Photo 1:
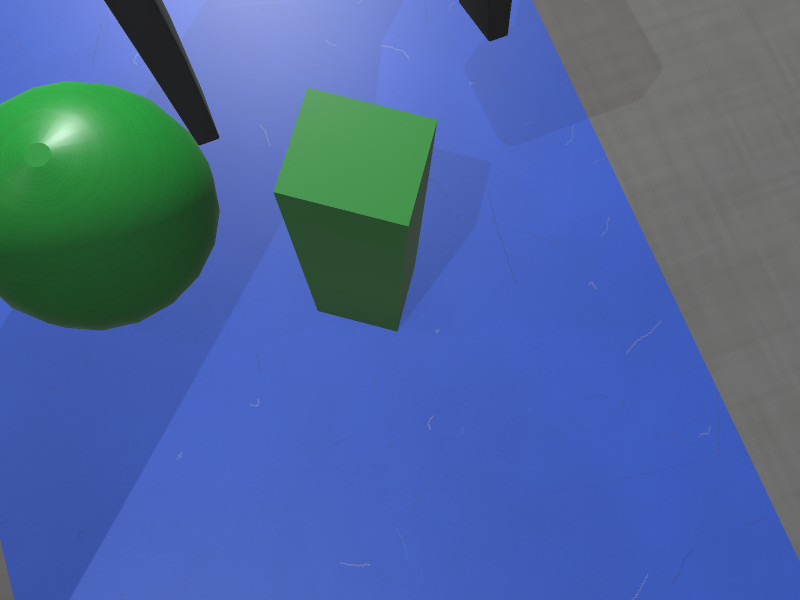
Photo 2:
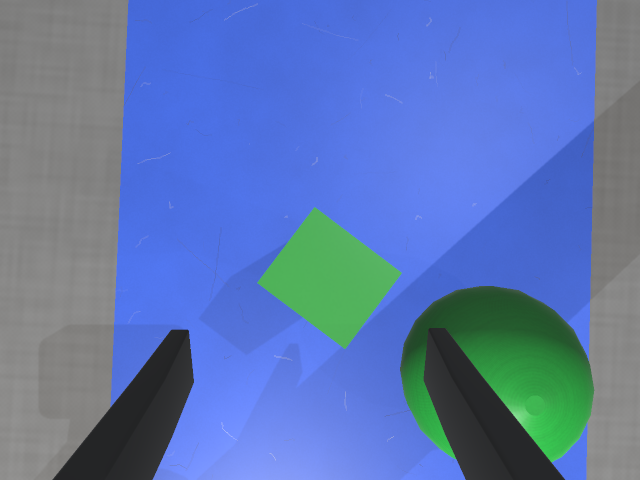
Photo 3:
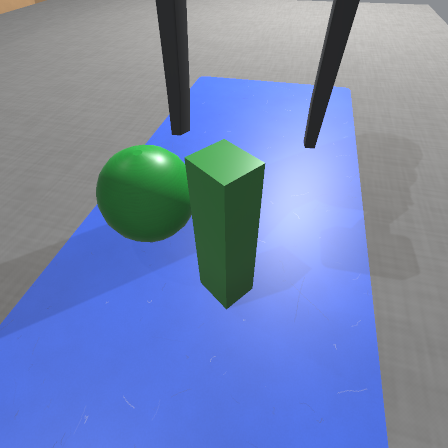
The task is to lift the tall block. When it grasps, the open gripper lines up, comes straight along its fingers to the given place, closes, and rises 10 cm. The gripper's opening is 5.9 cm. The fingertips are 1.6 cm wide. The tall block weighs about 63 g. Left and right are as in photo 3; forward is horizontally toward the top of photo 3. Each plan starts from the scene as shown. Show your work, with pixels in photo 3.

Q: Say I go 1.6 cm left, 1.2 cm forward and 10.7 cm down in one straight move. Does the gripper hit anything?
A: Path of the gripper's tip: (242, 138) to (217, 254)
Height above the table: 10.4 cm to -0.3 cm
After 5.5 cm, a finger hits the ball at (180, 198).
Answer: Yes.

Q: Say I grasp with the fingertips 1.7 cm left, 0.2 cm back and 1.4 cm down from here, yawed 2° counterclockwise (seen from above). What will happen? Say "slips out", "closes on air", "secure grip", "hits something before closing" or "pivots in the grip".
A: Open fingertips: (155, 159) and (266, 169)
Their height above the table: 9.0 cm
Way in: clear.
The fingers overlap it by 1.3 cm from their tips.
They meet a corner or a slope.
That's too steep for friction to hold.
Answer: slips out

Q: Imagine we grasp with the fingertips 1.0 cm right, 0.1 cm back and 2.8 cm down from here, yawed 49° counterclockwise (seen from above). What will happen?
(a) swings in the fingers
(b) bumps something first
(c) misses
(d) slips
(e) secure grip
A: Open fingertips: (217, 207) and (297, 165)
Their height above the table: 7.6 cm
Way in: a finger hits the tall block at (200, 150).
Answer: b
